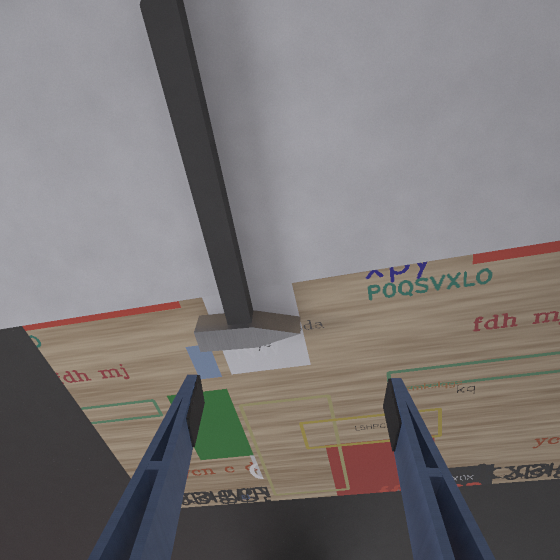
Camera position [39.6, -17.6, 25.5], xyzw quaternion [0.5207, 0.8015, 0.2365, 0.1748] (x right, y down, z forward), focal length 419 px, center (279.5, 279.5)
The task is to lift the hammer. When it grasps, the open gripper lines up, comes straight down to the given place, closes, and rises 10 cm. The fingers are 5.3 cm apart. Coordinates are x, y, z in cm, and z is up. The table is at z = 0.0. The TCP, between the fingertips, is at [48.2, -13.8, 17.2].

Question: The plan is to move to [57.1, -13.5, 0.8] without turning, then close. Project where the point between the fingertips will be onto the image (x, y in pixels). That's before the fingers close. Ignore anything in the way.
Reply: [248, 290]

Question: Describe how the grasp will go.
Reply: It's held firmly, and lifts cleanly.

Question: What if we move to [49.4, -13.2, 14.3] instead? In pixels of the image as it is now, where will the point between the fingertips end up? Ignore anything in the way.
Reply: [294, 353]

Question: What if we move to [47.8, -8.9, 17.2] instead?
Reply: [440, 428]
